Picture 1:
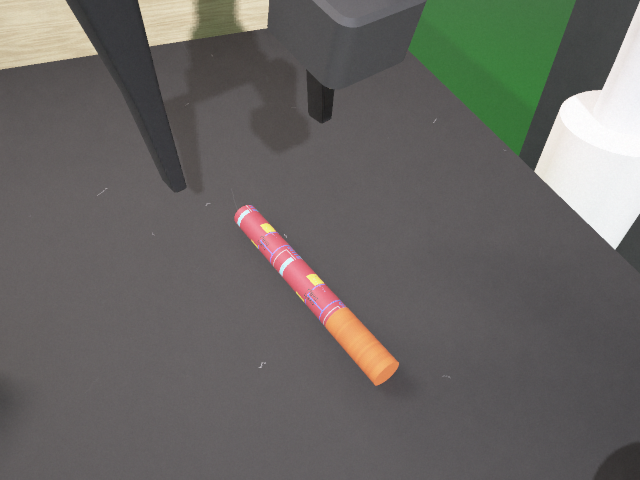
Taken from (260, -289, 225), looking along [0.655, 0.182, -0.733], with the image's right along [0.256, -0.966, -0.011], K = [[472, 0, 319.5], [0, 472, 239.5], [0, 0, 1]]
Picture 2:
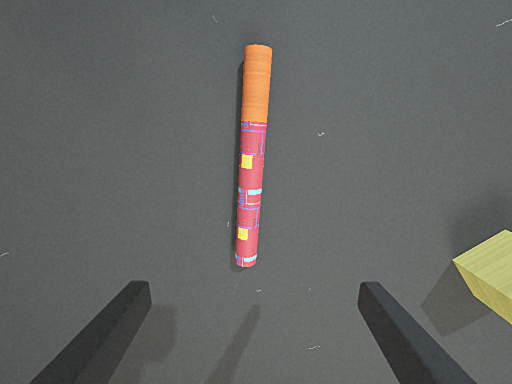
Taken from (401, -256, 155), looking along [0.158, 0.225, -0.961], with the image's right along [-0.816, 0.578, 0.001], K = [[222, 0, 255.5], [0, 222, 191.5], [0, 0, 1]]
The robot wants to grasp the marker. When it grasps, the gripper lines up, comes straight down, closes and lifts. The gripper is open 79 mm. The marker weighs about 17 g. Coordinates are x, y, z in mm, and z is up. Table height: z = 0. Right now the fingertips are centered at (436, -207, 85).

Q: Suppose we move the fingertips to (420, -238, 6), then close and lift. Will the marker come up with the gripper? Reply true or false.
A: true

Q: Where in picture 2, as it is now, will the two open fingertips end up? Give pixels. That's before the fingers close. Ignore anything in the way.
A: (189, 167) and (306, 168)
